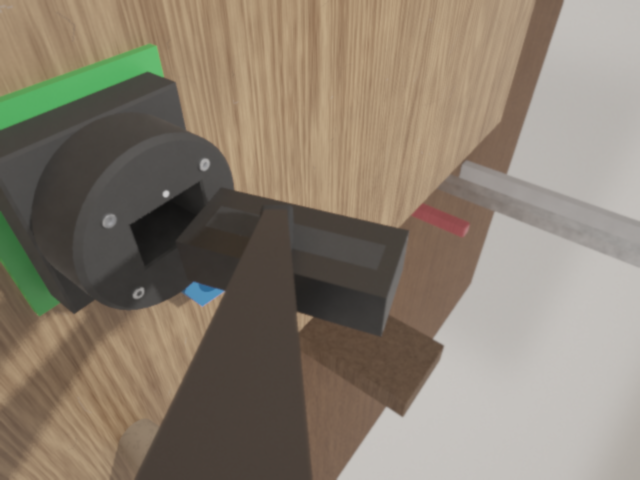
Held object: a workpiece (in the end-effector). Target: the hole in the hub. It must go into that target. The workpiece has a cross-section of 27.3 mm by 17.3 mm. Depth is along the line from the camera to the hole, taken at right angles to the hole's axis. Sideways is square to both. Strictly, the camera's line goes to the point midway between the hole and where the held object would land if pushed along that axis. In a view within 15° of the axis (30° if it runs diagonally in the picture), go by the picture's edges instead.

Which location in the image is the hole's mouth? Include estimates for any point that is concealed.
x=174, y=224
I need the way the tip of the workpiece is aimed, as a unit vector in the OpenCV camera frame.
[-0.94, -0.23, 0.25]
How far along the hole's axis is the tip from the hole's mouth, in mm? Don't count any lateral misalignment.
11.2 mm
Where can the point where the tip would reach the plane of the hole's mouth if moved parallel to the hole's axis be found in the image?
x=181, y=219
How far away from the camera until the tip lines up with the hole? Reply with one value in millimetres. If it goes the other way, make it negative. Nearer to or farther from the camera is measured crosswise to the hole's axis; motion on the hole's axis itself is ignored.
-1.7
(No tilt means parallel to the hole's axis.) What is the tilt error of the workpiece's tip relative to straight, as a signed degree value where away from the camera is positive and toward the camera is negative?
-9°
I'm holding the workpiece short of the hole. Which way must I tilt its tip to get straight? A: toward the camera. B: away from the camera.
B
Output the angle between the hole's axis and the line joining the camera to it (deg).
47
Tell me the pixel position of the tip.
x=204, y=232
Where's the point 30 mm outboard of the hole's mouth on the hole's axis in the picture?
x=239, y=262
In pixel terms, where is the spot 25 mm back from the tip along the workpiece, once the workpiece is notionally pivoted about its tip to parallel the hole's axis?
x=261, y=265
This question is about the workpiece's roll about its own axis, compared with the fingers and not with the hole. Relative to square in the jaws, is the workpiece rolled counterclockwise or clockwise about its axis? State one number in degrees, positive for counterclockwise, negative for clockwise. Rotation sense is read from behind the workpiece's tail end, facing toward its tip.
0
